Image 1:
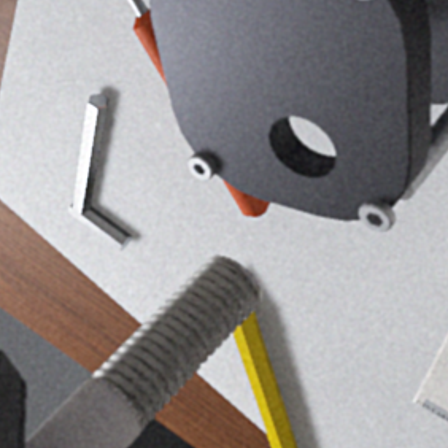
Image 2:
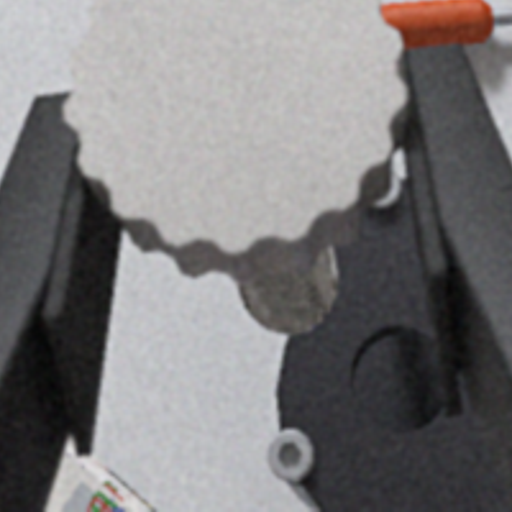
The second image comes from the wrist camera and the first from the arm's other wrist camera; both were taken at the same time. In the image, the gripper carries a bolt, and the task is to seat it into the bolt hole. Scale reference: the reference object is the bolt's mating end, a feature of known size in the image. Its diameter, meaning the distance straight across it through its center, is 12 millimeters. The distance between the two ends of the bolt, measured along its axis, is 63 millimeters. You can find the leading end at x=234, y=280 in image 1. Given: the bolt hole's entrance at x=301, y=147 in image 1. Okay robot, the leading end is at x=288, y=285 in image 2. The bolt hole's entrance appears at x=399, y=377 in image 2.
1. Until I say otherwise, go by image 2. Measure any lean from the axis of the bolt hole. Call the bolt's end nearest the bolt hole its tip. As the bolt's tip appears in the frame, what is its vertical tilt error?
Tip tilted down

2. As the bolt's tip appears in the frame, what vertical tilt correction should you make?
Tip tilted up

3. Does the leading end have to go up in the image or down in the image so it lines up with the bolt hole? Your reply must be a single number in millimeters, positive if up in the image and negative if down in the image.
-7.1

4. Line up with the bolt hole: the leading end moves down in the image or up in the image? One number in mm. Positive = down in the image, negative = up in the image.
7.1

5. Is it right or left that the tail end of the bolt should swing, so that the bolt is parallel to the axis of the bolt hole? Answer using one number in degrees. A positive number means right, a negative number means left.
-1.2

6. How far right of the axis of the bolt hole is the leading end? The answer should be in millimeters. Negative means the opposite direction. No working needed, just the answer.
-12.5
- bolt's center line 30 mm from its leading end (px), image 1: x=121, y=398
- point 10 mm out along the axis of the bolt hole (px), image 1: x=269, y=182
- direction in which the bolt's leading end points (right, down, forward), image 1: [0.69, -0.60, 0.40]
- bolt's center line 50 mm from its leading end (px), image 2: x=248, y=134
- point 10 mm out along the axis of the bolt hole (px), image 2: x=398, y=363
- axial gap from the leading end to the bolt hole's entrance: 20.8 mm
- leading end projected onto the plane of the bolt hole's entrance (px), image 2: x=302, y=321
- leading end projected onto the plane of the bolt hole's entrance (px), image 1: x=298, y=207

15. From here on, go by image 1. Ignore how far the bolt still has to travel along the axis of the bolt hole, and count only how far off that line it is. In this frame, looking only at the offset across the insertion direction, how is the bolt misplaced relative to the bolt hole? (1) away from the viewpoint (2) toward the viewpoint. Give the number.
1

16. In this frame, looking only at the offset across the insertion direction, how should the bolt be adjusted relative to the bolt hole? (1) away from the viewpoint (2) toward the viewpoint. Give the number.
2
